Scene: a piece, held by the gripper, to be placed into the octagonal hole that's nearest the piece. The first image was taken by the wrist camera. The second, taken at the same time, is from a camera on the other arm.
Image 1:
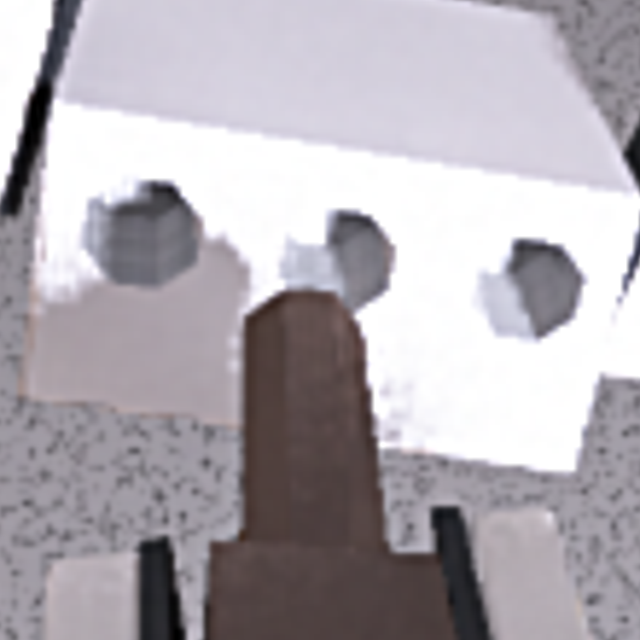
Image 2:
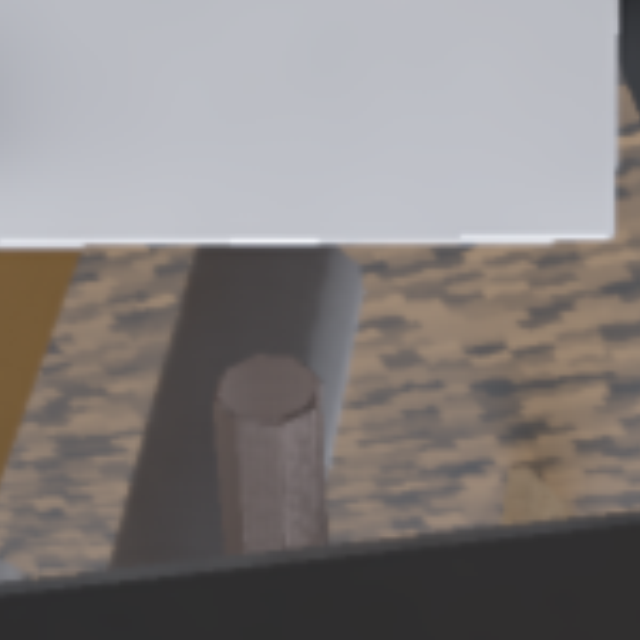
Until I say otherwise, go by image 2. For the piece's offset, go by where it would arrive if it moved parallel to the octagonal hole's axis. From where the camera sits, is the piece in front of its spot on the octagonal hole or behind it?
in front

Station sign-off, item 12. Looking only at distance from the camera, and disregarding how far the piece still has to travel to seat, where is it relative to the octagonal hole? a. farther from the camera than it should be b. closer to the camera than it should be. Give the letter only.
b

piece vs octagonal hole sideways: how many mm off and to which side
5.1 mm, left

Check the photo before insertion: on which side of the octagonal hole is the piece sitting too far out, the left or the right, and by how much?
The left, 5.1 mm
